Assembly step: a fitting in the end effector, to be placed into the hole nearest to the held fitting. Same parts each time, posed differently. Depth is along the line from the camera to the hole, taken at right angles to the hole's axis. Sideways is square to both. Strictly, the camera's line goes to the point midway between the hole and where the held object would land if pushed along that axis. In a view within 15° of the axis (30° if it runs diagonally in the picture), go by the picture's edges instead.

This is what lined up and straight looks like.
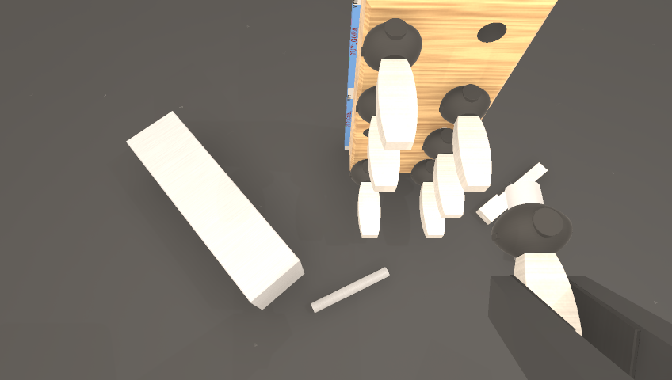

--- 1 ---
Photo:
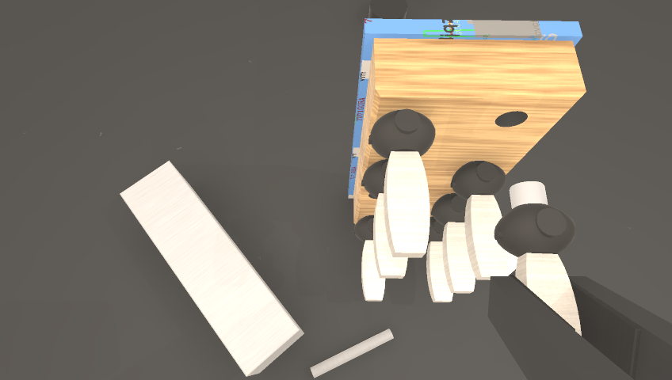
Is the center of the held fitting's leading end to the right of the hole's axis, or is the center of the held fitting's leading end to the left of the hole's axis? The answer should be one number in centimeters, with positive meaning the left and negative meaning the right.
-0.10
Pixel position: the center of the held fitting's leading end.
(526, 187)

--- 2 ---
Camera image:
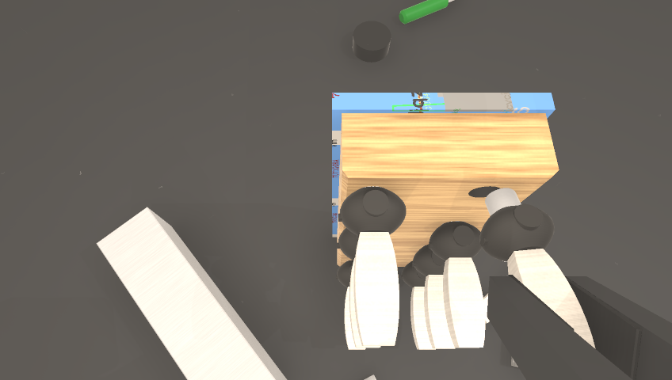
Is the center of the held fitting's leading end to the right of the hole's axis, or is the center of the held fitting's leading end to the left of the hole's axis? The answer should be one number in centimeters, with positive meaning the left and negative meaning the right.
-0.48
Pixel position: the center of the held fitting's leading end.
(499, 196)

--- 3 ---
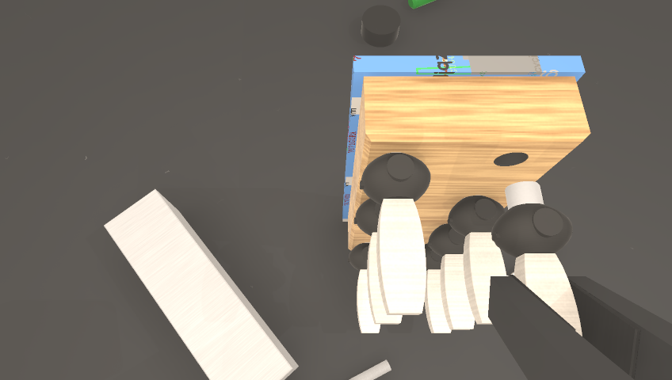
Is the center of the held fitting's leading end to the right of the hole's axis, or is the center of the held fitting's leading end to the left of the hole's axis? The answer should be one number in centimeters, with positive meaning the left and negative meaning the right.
-0.18
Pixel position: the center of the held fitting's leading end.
(521, 187)

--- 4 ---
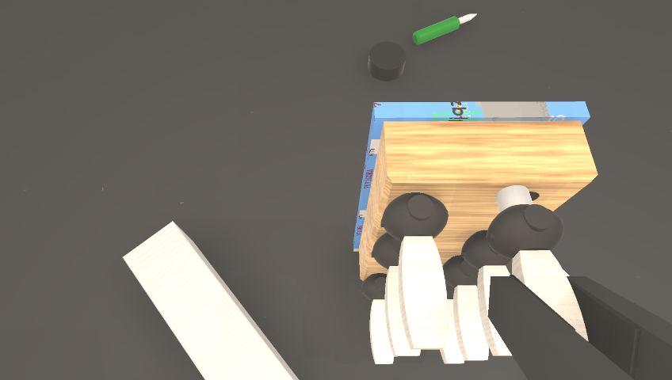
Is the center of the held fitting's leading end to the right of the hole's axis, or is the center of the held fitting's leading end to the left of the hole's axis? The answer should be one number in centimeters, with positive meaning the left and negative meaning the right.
0.33
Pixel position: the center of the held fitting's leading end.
(511, 193)

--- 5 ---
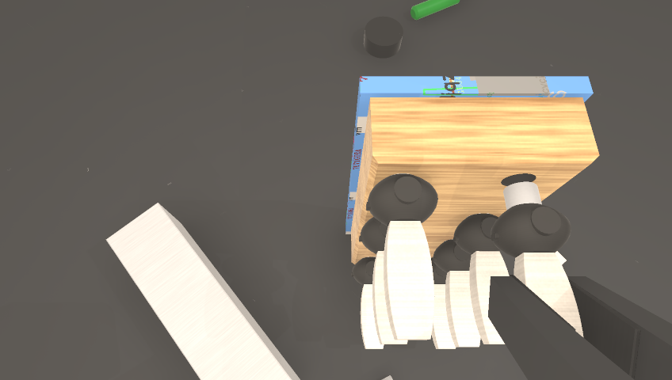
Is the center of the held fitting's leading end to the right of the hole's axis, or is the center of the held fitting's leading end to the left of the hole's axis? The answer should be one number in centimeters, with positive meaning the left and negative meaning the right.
0.00
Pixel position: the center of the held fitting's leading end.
(519, 188)

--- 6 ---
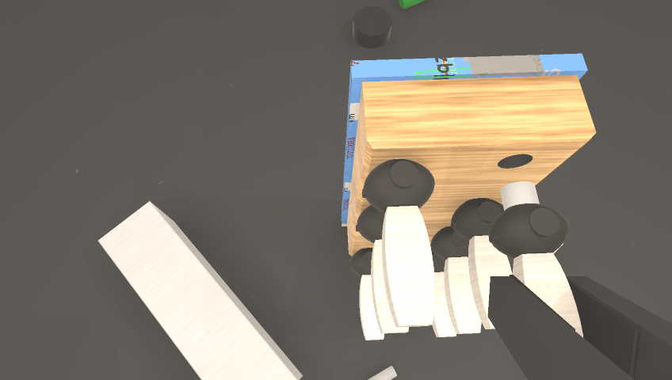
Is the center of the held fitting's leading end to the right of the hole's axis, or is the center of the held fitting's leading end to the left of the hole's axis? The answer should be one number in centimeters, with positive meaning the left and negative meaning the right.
0.13
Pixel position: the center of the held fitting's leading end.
(516, 187)
